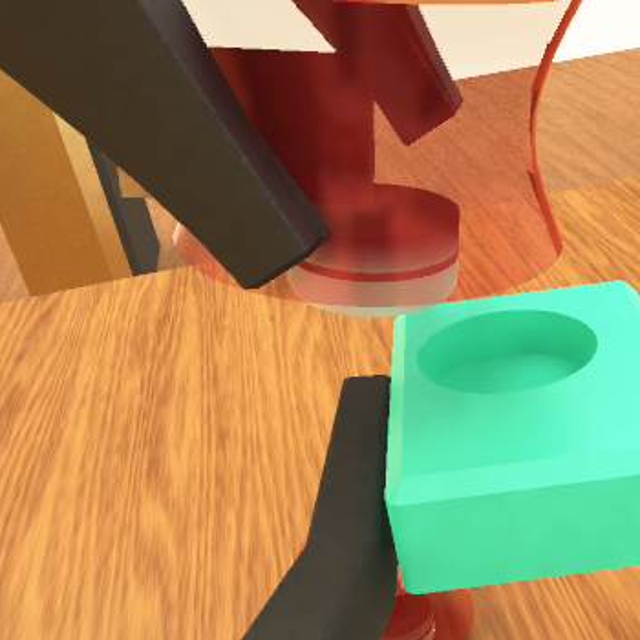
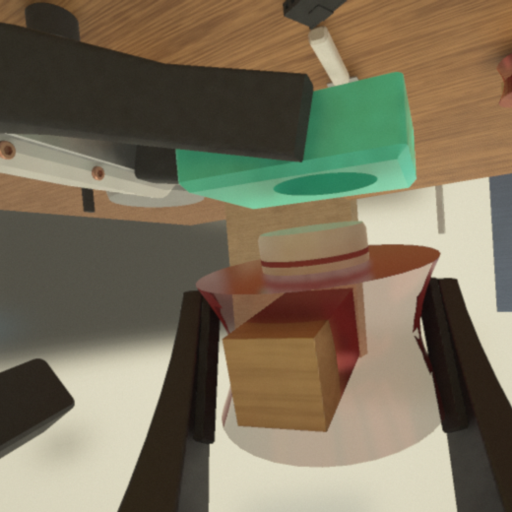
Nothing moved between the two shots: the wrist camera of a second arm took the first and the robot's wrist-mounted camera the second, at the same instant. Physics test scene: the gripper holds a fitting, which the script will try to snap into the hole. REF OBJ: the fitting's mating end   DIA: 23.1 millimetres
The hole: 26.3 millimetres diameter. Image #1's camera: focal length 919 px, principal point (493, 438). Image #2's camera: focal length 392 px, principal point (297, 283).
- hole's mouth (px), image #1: (506, 348)
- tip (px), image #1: (373, 284)
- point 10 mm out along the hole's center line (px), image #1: (499, 284)
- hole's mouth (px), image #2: (324, 185)
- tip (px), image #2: (311, 228)
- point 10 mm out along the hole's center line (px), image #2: (327, 225)
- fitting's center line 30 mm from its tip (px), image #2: (327, 360)
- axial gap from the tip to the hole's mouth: 12.0 mm
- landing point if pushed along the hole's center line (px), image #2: (306, 171)
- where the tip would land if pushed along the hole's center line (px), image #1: (388, 361)

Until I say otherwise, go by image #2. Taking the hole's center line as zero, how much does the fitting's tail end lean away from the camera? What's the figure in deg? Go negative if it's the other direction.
9

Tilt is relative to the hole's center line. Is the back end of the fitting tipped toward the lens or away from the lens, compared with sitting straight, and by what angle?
Away from the lens, 9°

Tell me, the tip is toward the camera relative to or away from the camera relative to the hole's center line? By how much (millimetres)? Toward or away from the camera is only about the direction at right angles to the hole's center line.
toward, 16.8 mm

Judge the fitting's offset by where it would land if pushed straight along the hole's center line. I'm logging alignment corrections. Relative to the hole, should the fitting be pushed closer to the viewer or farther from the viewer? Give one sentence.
It should be pushed farther from the viewer.

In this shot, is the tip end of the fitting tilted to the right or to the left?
It's tilted to the left.

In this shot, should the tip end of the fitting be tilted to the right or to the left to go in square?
It should be tilted to the right.

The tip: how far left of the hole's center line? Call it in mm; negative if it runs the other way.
3.9

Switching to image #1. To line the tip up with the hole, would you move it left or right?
right

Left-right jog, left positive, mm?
-17.2 mm
